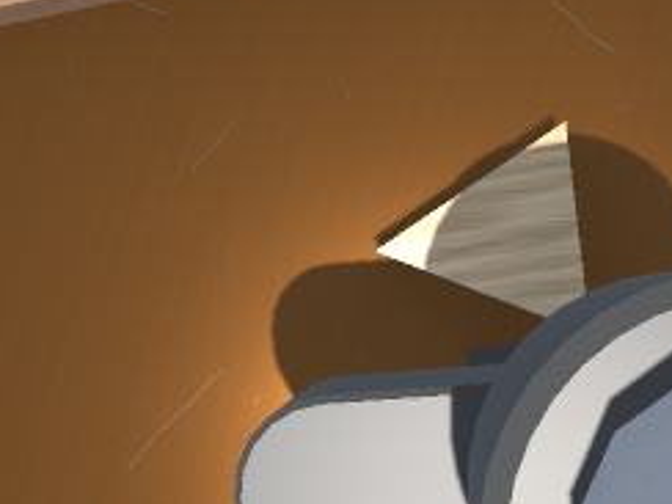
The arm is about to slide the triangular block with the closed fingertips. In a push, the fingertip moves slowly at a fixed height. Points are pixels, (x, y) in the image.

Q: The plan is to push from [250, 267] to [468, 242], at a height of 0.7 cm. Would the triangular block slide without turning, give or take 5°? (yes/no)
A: yes
